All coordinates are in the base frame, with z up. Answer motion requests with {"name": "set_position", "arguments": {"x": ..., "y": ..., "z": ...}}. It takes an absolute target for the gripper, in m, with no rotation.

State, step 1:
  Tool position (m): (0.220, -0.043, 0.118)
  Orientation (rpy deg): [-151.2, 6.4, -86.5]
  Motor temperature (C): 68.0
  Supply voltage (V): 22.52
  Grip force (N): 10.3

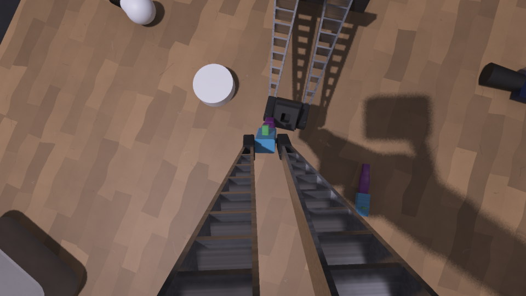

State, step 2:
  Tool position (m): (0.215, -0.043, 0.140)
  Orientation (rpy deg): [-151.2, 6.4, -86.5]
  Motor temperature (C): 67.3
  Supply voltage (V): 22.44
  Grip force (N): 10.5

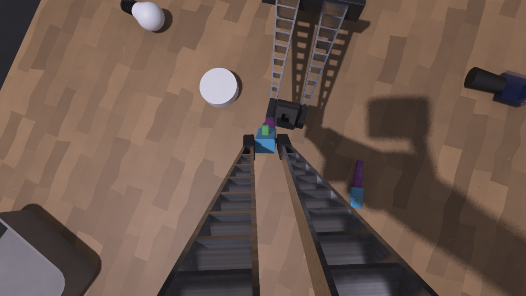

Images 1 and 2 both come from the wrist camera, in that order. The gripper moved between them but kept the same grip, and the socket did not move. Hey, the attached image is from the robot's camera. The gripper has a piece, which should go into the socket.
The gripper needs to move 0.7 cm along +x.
{"name": "set_position", "arguments": {"x": 0.222, "y": -0.043, "z": 0.140}}

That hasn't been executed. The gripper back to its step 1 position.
{"name": "set_position", "arguments": {"x": 0.220, "y": -0.043, "z": 0.118}}
